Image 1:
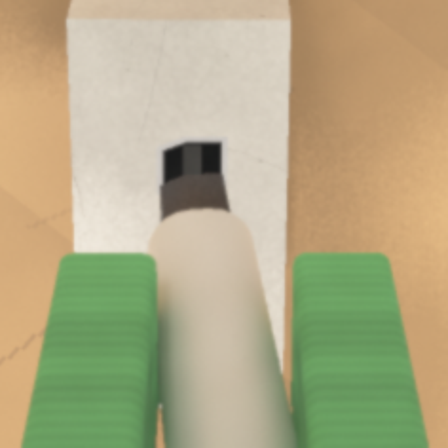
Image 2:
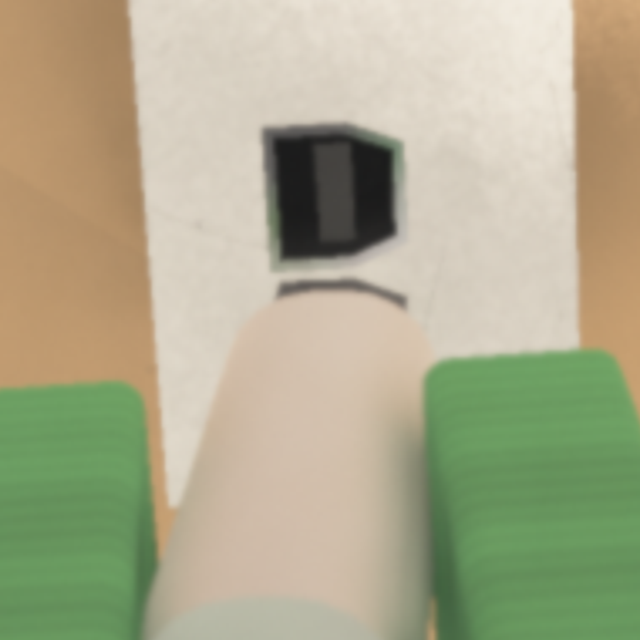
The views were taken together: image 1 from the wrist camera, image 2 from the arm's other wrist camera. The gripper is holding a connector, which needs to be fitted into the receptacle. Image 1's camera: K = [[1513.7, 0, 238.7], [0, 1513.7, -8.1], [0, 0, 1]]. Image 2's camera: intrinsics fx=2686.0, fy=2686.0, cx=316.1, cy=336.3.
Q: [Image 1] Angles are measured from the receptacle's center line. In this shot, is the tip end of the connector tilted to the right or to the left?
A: It's tilted to the left.
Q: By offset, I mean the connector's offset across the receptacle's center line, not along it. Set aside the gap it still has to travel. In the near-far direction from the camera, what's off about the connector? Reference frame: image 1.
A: It's too near the camera.
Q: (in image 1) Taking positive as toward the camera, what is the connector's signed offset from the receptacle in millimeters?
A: +4.1 mm
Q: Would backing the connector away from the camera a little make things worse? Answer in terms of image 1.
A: No
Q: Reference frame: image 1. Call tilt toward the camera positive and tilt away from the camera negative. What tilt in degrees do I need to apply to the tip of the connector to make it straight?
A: -2°
